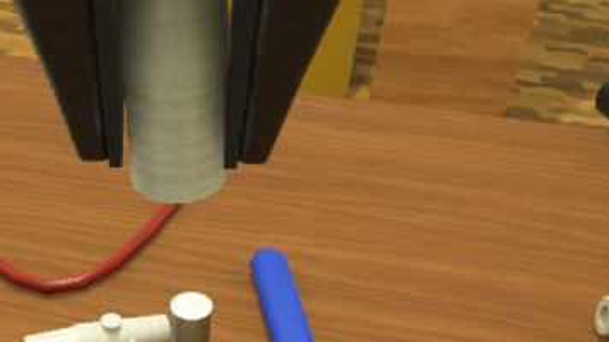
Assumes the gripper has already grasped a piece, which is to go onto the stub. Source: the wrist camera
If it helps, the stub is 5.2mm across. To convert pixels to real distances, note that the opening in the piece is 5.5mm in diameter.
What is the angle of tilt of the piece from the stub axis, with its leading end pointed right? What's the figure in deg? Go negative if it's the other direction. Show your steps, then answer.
Leading end at (178, 178)
10 mm back along its center line: (175, 90)
If it were straight, that would be at (179, 90)
The difference has a component of 4.3 px left
At about 9.79 px/mm, that's 4.3 / 9.79 = 0.4 mm
Its back end leans asin(0.4 / 10) = 2° that way, so its leading end points right
Final answer: 2
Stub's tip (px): (191, 305)
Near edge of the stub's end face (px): (191, 319)
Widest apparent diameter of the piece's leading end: 93 px
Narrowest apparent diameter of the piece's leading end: 51 px
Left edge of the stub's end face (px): (171, 305)
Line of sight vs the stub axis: 51°
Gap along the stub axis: 17.6 mm
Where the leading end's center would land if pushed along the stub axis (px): (175, 303)
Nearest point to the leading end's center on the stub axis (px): (196, 180)
